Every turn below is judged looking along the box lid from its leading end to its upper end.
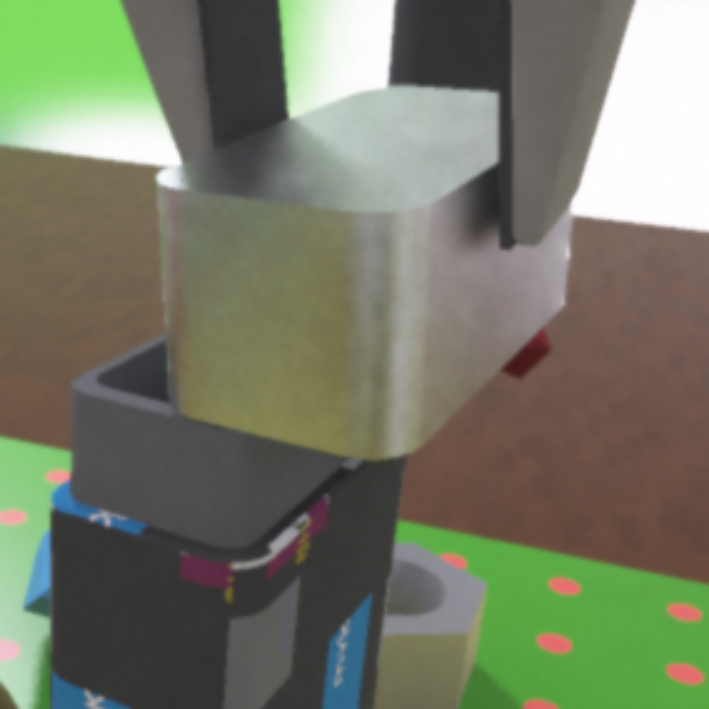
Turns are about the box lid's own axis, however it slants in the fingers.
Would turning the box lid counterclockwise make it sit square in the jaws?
no
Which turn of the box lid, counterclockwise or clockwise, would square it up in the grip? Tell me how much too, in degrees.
clockwise, 4 degrees
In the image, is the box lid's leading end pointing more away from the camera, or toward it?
away
